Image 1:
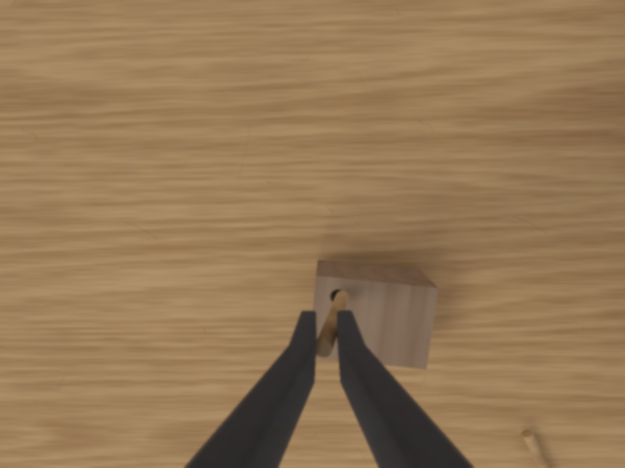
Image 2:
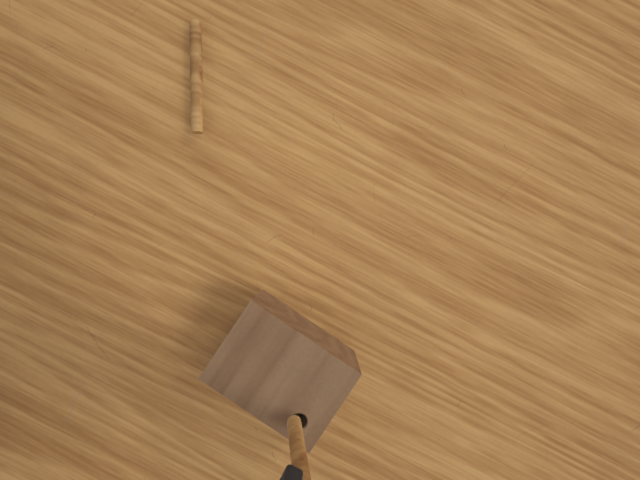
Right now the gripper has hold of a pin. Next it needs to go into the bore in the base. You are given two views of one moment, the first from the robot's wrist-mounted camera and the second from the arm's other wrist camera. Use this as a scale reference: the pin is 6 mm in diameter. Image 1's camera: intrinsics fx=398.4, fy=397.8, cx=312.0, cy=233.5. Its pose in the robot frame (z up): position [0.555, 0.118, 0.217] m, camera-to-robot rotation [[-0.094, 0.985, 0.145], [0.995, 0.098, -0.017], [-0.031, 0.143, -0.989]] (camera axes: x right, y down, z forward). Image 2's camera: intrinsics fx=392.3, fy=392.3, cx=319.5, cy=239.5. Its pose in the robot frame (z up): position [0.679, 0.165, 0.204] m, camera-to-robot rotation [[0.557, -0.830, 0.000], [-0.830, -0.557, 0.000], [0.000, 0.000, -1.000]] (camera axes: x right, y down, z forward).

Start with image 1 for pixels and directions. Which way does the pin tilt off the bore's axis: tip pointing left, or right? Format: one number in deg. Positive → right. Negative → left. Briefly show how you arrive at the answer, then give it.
Tip at [342, 296]
50 mm back along its center line: [326, 340]
If it were straight, that would be at [348, 341]
The difference has a component of 22.6 px left
At about 2.95 px/mm, that's 22.6 / 2.95 = 7.7 mm
Its tail end leans asin(7.7 / 50) = 9° that way, so its tip points right
So: 9
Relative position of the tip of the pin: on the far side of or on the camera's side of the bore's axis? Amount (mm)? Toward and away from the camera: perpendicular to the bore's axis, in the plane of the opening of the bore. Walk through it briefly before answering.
Image 1: tip at [342, 296], bore at [337, 296]
Image 2: tip at [294, 421], bore at [299, 421]
Let g be the gap along the axis, d the offset away from image 1's camera, and s the offset to the right in image 1
s ≈ 2.2 mm
In image 1 it looks 0.4 mm out along the axis: 0.3 g + 0.95 d - 0.02 s = 0.4
In image 2 it looks 0.4 mm out along the axis: 0.42 g - 0.88 d - 0.23 s = 0.4
Solving: g = 1.9 mm, d = -0.1 mm
So: 0.1 mm to the camera's side
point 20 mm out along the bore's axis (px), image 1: [339, 310]
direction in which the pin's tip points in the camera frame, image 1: [0.18, -0.15, 0.97]
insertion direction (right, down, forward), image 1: [0.03, -0.14, 0.99]
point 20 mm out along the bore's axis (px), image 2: [296, 446]
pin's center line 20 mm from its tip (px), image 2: [297, 450]
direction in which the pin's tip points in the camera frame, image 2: [-0.14, -0.07, 0.99]
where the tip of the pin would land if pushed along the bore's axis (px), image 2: [294, 420]
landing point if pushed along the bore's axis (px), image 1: [342, 295]
